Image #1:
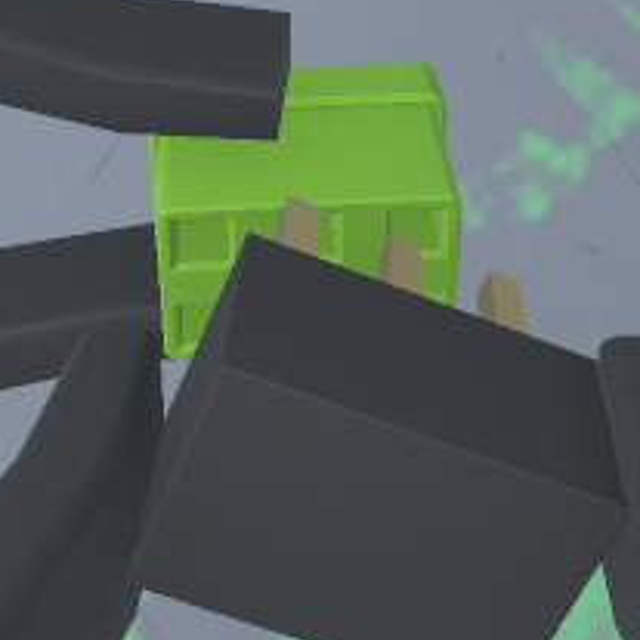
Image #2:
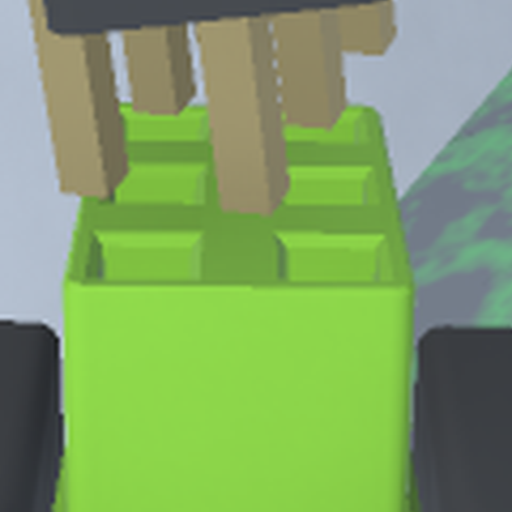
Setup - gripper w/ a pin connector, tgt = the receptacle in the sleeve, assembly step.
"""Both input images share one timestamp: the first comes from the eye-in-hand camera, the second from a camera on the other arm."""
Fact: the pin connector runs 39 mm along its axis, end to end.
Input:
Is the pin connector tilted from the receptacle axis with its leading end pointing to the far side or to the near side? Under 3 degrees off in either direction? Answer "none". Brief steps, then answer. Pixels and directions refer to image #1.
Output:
If it were straight, the pin connector would be seen about 40° from end-on
It's seen about 33° from end-on
Its tail end leans 40 - 33 = 7° to the near side, so its leading end points to the far side
Final answer: Far side

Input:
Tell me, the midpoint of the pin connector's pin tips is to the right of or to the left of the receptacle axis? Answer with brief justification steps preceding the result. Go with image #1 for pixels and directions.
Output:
Leading end at [378, 294], receptacle at [310, 281]
Gap along the axis ≈ 2.9 mm
Pushed straight in, it lands at [375, 277]
Its miss has a component of 64.6 px right
Scale that way ≈ 8.79 px/mm
Offset = 64.6 / 8.79 = 7.3 mm
Final answer: Right

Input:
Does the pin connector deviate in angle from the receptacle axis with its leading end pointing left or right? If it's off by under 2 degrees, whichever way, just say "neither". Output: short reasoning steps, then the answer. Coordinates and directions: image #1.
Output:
Leading end at [378, 294]
30 mm back along its center line: [375, 474]
If it were straight, that would be at [414, 502]
The difference has a component of 35.2 px left
At about 10.81 px/mm, that's 35.2 / 10.81 = 3.3 mm
Its tail end leans asin(3.3 / 30) = 6° that way, so its leading end points right
Final answer: Right

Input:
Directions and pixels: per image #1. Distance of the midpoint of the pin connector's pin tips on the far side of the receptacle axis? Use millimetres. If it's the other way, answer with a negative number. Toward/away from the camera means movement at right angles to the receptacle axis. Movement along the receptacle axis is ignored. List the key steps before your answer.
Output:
Image #1: leading end at [378, 294], receptacle at [310, 281]
Image #2: leading end at [239, 109], receptacle at [239, 184]
Let g be the gap along the axis, d the offset away from image #1's camera, and s the offset to the right in image #1
s ≈ 7.4 mm
In image #1 it looks 2.2 mm out along the axis: 0.64 g + 0.77 d - 0.03 s = 2.2
In image #2 it looks 5.4 mm out along the axis: 0.93 g + 0.05 d + 0.37 s = 5.4
Solving: g = 2.8 mm, d = 0.8 mm
Final answer: 0.8

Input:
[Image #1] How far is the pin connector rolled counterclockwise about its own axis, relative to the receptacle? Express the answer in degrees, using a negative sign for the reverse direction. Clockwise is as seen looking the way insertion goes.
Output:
-22

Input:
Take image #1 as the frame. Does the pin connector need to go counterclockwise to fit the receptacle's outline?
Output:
Yes

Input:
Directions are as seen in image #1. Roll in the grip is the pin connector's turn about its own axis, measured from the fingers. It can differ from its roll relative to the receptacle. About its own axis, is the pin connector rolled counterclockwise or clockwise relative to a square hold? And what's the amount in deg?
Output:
Clockwise, 22 degrees

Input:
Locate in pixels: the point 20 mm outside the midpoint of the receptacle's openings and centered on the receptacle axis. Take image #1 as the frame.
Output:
[324, 408]

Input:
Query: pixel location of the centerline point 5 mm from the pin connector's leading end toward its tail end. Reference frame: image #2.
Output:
[231, 48]

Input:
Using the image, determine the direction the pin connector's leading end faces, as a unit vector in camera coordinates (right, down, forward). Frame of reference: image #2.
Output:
[0.12, 0.92, 0.37]

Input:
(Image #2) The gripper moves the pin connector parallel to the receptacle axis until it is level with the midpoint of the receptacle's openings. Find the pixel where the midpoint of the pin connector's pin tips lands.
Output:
[239, 146]

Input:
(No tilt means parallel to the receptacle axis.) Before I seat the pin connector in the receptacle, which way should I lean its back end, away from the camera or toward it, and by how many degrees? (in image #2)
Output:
Away from the camera, by 7 degrees.

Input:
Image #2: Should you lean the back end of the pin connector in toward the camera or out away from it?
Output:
away
